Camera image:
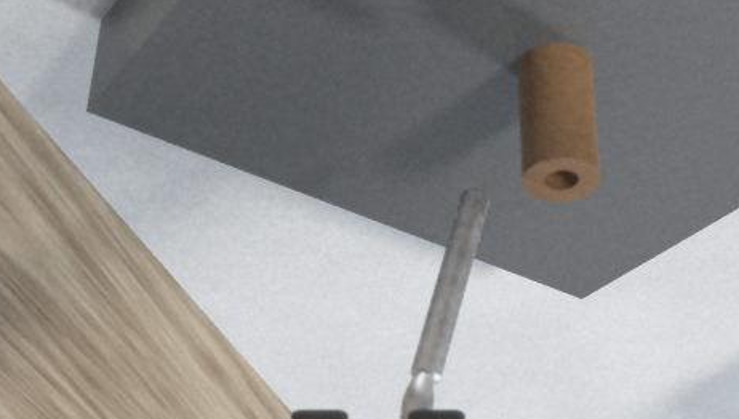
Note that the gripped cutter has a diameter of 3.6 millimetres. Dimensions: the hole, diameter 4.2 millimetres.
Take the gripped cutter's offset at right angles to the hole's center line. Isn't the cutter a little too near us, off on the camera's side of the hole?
No
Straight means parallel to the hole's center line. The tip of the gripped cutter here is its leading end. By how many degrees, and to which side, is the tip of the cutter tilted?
14° to the right
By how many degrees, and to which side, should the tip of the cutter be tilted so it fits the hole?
14° to the left
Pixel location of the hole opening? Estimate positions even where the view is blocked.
[561, 180]
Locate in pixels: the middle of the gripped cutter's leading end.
[476, 195]
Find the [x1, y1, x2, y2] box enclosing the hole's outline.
[543, 170, 578, 190]
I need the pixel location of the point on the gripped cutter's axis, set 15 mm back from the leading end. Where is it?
[446, 301]
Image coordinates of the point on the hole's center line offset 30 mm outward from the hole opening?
[575, 411]
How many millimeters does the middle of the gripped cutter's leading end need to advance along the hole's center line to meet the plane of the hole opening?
0 mm
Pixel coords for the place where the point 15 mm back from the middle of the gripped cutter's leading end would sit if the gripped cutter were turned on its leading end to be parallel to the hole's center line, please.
[478, 304]
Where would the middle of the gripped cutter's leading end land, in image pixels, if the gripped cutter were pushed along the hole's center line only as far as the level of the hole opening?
[475, 192]
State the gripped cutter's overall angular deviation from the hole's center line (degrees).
14
